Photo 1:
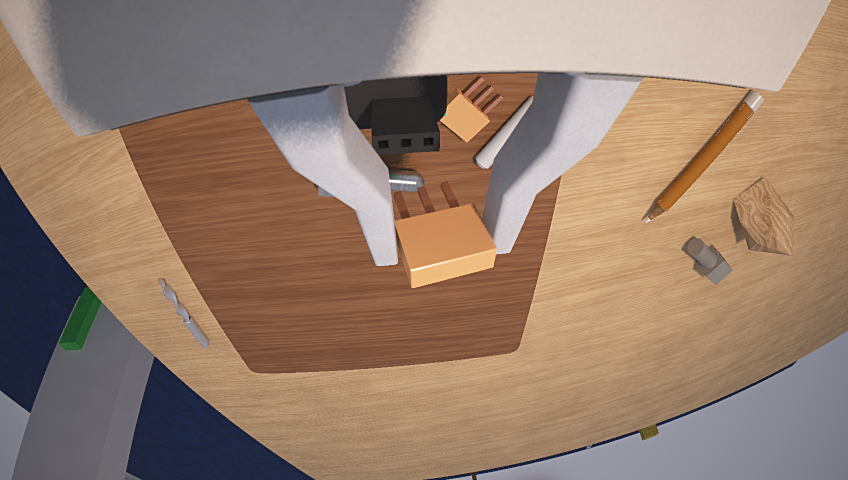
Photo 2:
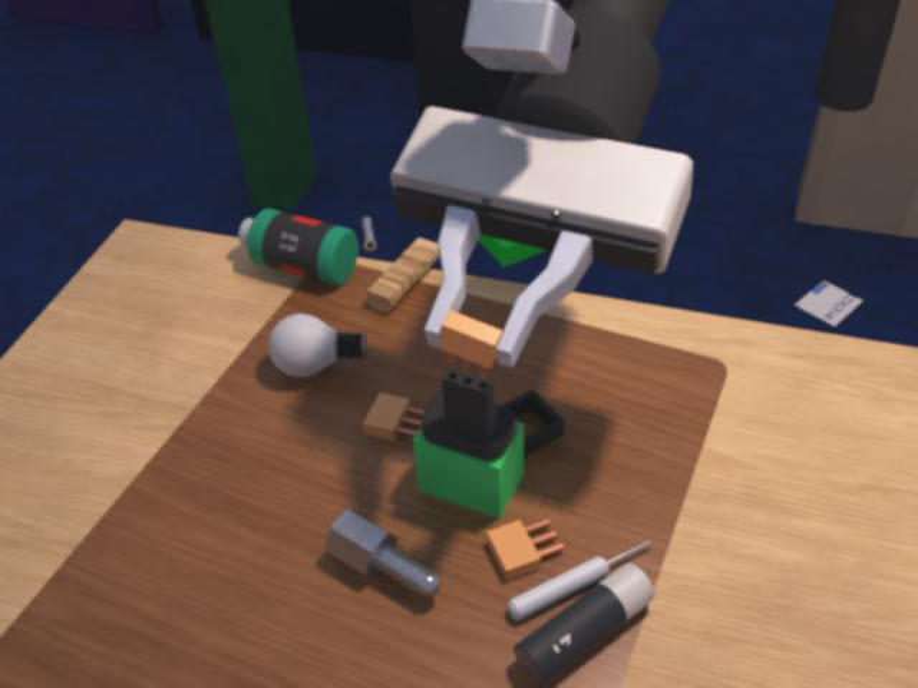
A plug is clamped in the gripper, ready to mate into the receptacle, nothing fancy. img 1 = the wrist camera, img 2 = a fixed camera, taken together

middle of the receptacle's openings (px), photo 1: (406, 143)
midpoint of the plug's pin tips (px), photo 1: (421, 189)
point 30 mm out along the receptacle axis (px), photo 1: (412, 193)
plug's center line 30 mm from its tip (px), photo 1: (450, 260)
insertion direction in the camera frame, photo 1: [-0.11, -0.67, 0.73]
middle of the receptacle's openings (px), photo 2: (467, 380)
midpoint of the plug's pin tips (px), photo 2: (466, 369)
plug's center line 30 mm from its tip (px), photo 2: (471, 331)
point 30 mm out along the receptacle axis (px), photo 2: (465, 334)
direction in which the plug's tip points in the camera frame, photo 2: [-0.07, 0.56, 0.83]
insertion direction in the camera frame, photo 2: [0.04, 0.72, 0.70]
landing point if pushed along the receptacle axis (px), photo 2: (467, 394)
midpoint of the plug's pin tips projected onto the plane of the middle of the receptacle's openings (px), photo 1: (416, 162)
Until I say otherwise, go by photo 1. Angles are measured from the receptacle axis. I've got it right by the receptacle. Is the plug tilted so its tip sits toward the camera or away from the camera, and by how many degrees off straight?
Tip toward the camera, 9°
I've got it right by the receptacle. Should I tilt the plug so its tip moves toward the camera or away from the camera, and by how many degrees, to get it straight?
Tip away from the camera, 9°
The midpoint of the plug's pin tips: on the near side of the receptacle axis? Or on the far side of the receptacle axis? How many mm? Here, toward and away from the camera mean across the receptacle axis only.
far side, 8.5 mm
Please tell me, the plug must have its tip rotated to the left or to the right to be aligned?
To the right.
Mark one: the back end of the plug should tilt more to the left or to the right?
left
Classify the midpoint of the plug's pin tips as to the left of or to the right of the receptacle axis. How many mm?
right, 2.7 mm
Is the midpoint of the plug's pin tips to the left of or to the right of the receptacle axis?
right
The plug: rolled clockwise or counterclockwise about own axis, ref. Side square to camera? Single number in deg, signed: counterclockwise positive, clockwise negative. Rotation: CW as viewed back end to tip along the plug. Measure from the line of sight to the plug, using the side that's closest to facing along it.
-15
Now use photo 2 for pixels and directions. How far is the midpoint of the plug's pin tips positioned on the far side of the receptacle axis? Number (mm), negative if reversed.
-8.9
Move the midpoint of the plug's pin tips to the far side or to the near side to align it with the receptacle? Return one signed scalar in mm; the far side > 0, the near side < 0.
+8.9
